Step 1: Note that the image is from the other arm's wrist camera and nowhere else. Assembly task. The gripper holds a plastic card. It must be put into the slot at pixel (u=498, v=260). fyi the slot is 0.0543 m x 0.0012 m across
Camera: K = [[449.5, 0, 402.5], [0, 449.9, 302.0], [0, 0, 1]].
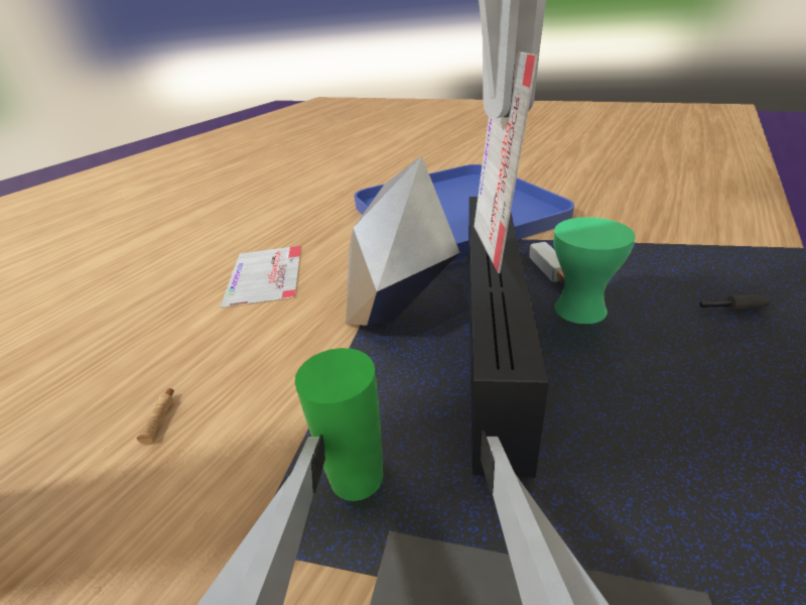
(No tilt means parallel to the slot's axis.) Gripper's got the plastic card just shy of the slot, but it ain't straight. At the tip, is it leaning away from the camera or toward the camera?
Toward
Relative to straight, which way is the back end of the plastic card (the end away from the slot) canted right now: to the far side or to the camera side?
Far side
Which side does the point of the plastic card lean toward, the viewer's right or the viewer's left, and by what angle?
The viewer's left, 6°
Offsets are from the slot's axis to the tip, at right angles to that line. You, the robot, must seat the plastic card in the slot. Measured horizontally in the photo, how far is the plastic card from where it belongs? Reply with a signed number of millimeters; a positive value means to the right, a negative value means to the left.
-7 mm
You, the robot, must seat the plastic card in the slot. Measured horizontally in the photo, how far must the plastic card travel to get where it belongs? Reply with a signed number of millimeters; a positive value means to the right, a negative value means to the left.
+7 mm
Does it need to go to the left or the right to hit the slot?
right
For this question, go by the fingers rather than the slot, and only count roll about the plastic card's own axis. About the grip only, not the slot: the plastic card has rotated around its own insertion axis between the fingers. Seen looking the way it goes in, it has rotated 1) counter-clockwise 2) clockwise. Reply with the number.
2
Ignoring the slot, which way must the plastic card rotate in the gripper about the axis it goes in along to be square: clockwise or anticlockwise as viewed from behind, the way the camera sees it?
anticlockwise
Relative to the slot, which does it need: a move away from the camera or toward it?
away
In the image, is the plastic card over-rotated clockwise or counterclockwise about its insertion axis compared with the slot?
counterclockwise
